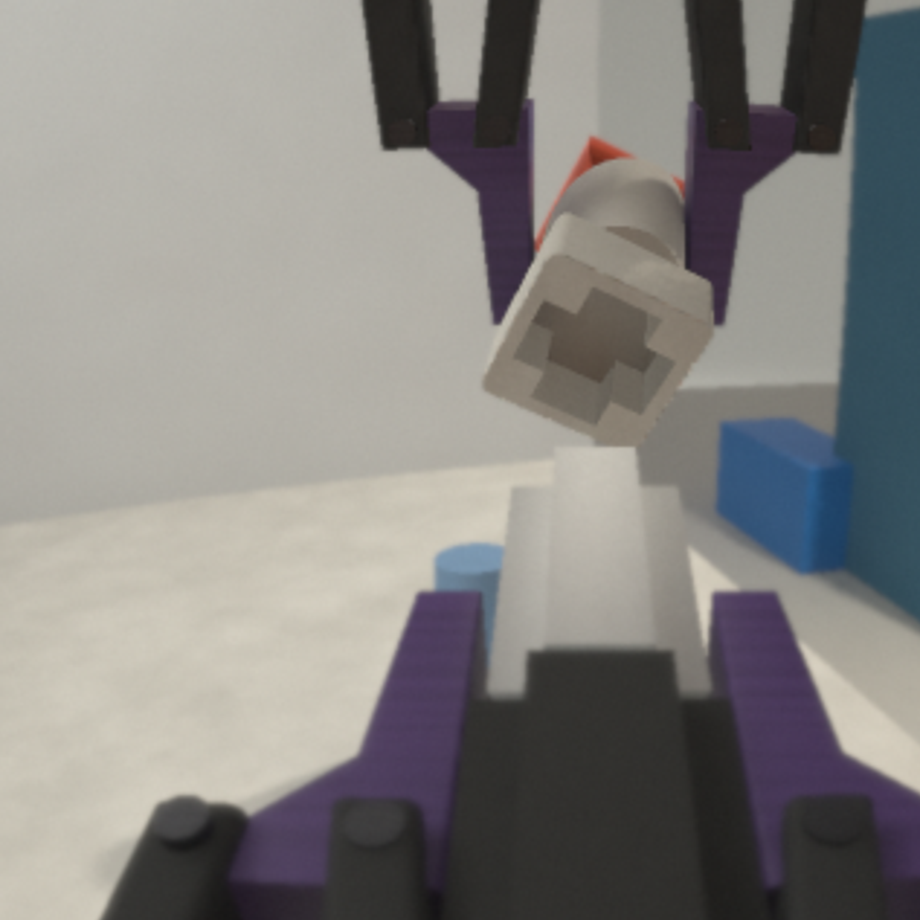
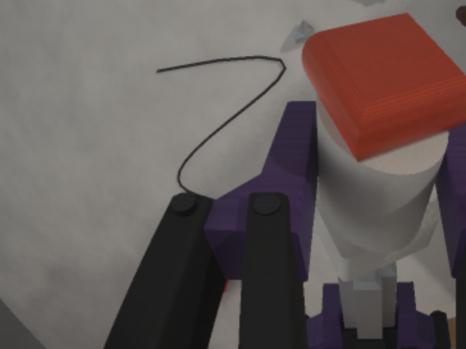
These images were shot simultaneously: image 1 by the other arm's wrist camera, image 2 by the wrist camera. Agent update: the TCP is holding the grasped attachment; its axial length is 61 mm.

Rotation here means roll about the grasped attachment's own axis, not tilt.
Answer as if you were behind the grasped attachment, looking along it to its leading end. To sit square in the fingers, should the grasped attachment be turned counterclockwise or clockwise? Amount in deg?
25.8° clockwise
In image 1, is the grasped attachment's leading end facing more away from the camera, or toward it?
Toward
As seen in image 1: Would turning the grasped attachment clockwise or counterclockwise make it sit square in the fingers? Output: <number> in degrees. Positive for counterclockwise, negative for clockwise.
25.8
